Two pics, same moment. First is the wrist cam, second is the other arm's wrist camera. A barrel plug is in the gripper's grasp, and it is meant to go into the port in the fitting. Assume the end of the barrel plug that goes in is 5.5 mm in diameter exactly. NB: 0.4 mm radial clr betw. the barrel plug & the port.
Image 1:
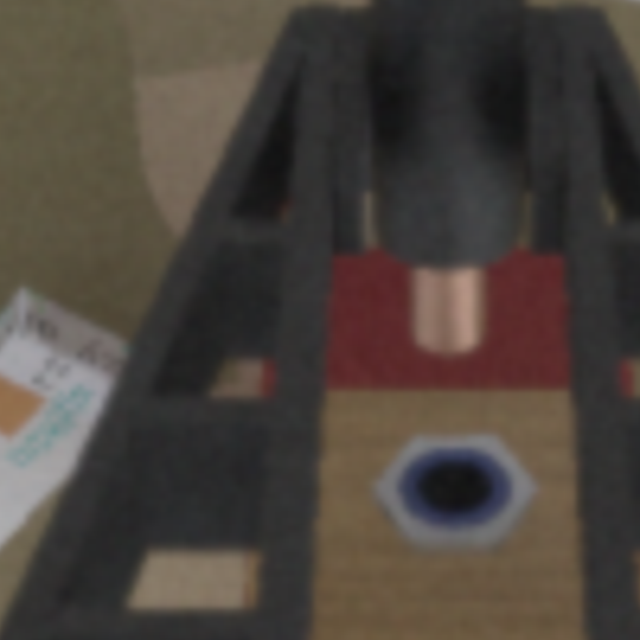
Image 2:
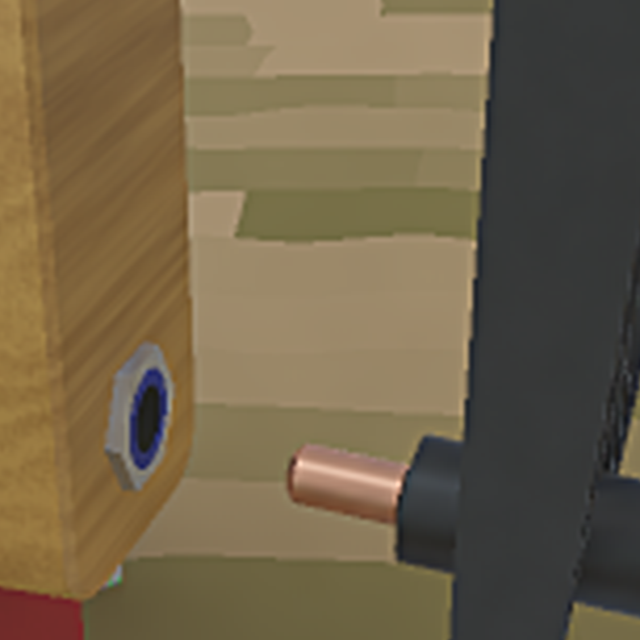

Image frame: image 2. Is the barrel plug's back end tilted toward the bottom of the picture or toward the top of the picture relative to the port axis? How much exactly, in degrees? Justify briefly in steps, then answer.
Leading end at (292, 471)
20 mm back along its center line: (514, 520)
If it were straight, that would be at (516, 503)
The difference has a component of 17.3 px toward the bottom of the picture
At about 11.63 px/mm, that's 17.3 / 11.63 = 1.5 mm
Its back end leans asin(1.5 / 20) = 4° that way, so its leading end points toward the top of the picture
=> 4° down

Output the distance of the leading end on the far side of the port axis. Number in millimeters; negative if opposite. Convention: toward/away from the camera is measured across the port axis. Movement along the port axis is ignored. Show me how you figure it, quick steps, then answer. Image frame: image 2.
Image 2: leading end at (292, 471), port at (148, 418)
Image 1: leading end at (448, 338), port at (455, 487)
Let g be the gap along the axis, d the offset away from image 2's camera, and s the offset downward in image 2
s ≈ 2.9 mm
In image 2 it looks 13.3 mm out along the axis: 0.94 g + 0.34 d = 13.3
In image 1 it looks -0.6 mm across the axis (right is positive): -0.87 d + 0.5 s = -0.6
Solving: g = 13.3 mm, d = 2.4 mm
=> 2.4

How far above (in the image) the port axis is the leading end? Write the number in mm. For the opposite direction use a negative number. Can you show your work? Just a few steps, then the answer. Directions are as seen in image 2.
Leading end at (292, 471), port at (148, 418)
Gap along the axis ≈ 13.3 mm
Pushed straight in, it lands at (152, 451)
Its miss has a component of 31.7 px toward the bottom of the picture
Scale that way ≈ 11.02 px/mm
Offset = 31.7 / 11.02 = 2.9 mm
=> -2.9
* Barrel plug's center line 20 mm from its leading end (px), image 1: (448, 129)
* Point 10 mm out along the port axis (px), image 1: (455, 401)
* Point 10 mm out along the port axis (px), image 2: (253, 433)
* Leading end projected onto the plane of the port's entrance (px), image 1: (448, 455)

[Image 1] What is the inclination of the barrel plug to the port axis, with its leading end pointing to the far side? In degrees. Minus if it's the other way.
-5
